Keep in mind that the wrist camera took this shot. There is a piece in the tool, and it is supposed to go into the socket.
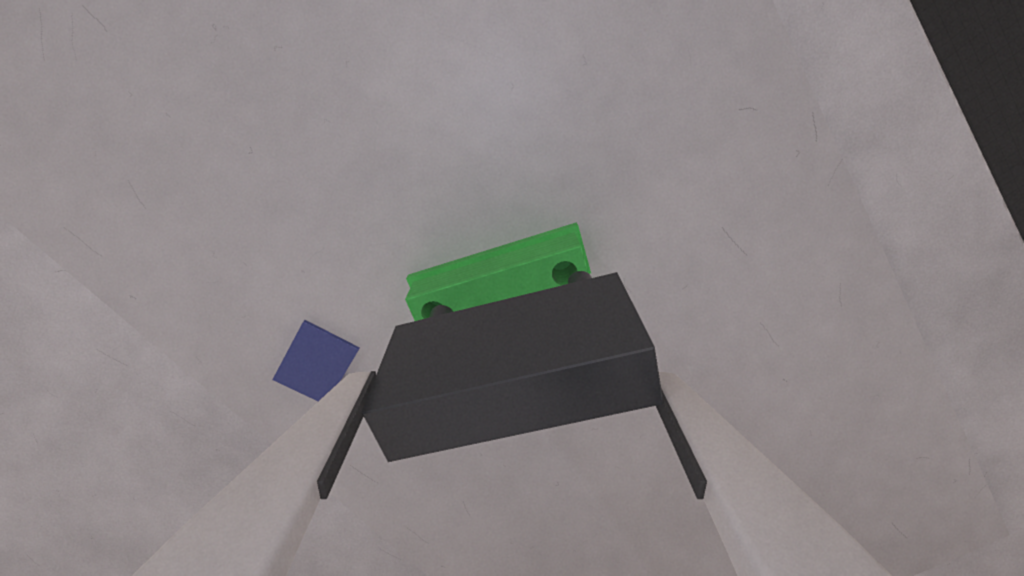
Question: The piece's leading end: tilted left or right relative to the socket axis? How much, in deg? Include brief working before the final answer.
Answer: Leading end at (510, 298)
50 mm back along its center line: (512, 396)
If it were straight, that would be at (512, 384)
The difference has a component of 0.5 px left
At about 4.24 px/mm, that's 0.5 / 4.24 = 0.1 mm
Its back end leans asin(0.1 / 50) = 0° that way
So: 0°

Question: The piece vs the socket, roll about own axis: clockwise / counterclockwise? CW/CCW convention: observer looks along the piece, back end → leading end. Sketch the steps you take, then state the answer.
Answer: Across its leading end, its midline runs from (431, 317) to (591, 278)
Matched to the socket, that would run from (432, 320) to (591, 275)
So it's rolled about 3° clockwise
So: Clockwise

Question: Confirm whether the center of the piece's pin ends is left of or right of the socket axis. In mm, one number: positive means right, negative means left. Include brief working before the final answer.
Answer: Leading end at (510, 298), socket at (498, 293)
Gap along the axis ≈ 5.1 mm
Pushed straight in, it lands at (510, 292)
Its miss has a component of 11.8 px right
Scale that way ≈ 2.93 px/mm
Offset = 11.8 / 2.93 = 4.0 mm
So: 4.0

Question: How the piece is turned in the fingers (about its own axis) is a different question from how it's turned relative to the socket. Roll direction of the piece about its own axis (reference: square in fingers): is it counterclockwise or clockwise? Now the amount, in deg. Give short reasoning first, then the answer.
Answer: Across its leading end, its midline runs from (431, 317) to (591, 278)
Square in the fingers, that would run from (427, 298) to (593, 297)
So it's rolled about 15° counterclockwise
So: Counterclockwise, 15°

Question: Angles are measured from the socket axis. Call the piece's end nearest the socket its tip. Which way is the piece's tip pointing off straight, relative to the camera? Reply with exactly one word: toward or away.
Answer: toward
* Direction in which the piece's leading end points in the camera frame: [-0.01, -0.45, 0.89]
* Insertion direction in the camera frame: [-0.02, -0.39, 0.92]
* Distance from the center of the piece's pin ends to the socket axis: 4.0 mm
